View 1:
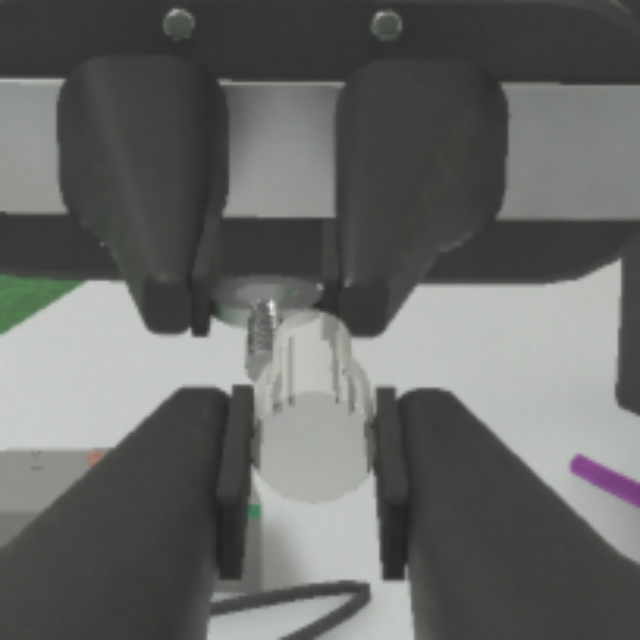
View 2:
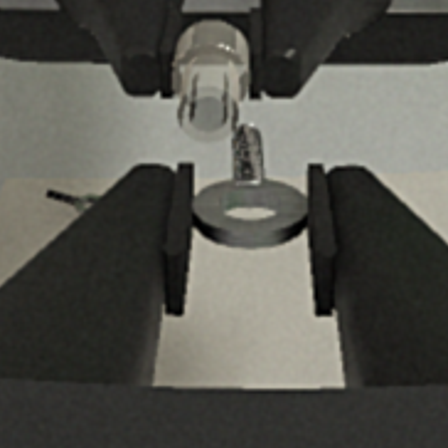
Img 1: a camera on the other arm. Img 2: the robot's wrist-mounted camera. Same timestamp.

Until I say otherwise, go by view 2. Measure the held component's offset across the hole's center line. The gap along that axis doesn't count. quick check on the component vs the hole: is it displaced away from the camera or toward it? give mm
away from the camera, 2.6 mm
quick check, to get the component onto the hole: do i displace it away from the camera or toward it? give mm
toward the camera, 2.6 mm
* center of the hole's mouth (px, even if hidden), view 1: (312,347)
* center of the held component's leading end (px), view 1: (263,368)
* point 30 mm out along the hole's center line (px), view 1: (311,256)
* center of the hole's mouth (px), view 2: (208,114)
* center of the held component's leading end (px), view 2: (246,136)
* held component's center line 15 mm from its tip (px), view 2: (249,188)
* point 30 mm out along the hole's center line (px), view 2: (200,219)
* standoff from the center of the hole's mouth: 0.8 mm
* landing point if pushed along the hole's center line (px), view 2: (246,134)
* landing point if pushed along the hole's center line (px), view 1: (263,371)
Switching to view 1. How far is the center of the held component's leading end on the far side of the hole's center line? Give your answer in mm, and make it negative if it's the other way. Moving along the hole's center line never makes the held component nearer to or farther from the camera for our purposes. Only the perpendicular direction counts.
2.9
